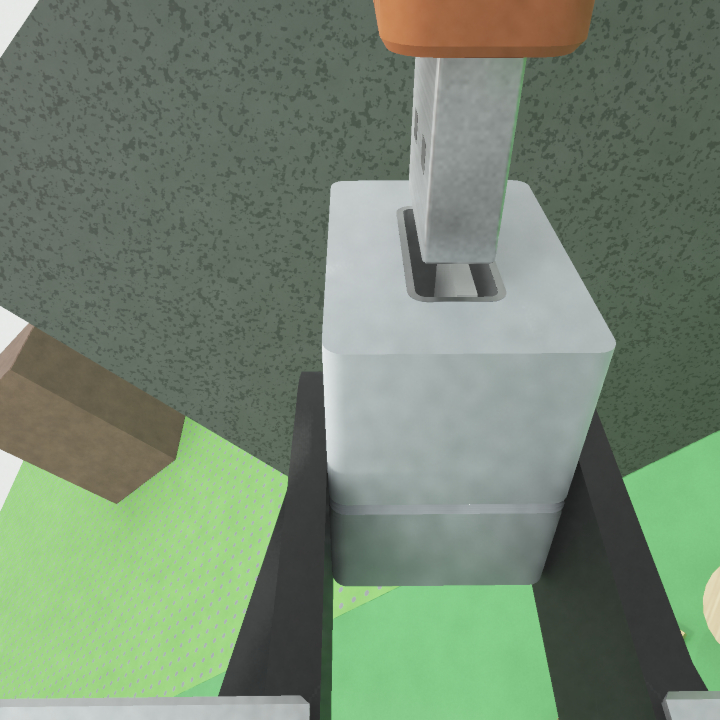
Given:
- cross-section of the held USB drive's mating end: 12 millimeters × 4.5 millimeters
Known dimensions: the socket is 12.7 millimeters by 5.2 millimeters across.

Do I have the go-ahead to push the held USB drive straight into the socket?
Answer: Yes. It's lined up and straight, so push it straight in.
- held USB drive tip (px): [447, 222]
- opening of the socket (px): [445, 248]
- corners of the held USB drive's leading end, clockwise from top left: [408, 187], [466, 187], [495, 265], [422, 266]
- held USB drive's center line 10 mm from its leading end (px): [462, 65]
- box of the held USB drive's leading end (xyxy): [408, 187, 495, 266]
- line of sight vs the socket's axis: 62°
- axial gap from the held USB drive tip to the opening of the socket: 1.8 mm
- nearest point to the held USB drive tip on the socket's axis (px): [447, 224]
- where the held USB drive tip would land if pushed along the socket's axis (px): [444, 245]
